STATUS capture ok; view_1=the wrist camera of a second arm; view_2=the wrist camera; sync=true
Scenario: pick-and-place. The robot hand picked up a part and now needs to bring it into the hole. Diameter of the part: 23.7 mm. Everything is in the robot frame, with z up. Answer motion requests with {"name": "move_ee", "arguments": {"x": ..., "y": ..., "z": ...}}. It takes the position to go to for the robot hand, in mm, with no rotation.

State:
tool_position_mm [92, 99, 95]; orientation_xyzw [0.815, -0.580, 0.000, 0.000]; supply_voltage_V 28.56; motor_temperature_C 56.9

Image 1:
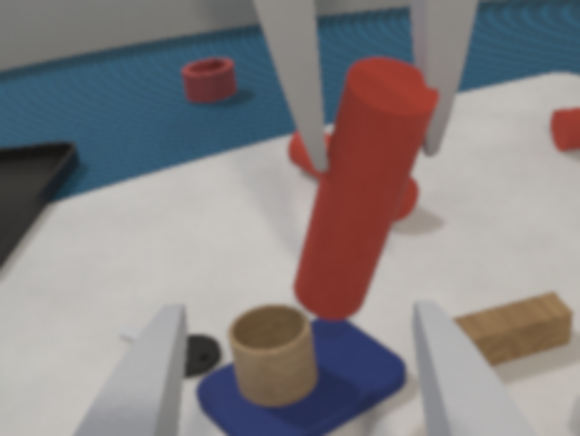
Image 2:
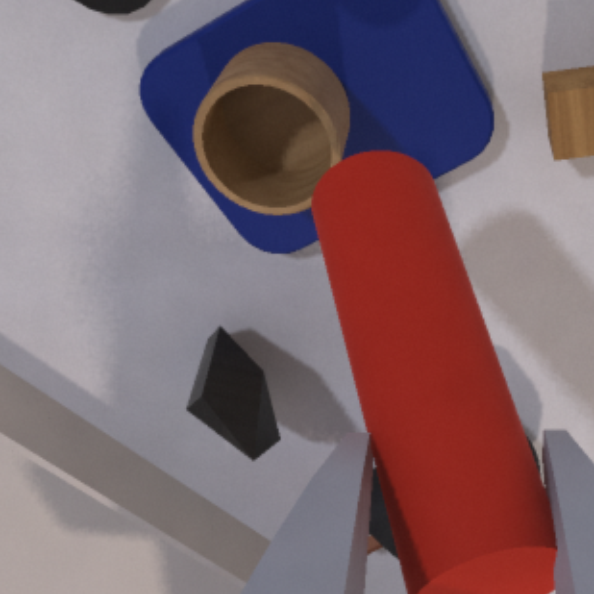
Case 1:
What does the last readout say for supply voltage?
28.56 V
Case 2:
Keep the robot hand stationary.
{"name": "move_ee", "arguments": {"x": 92, "y": 99, "z": 95}}
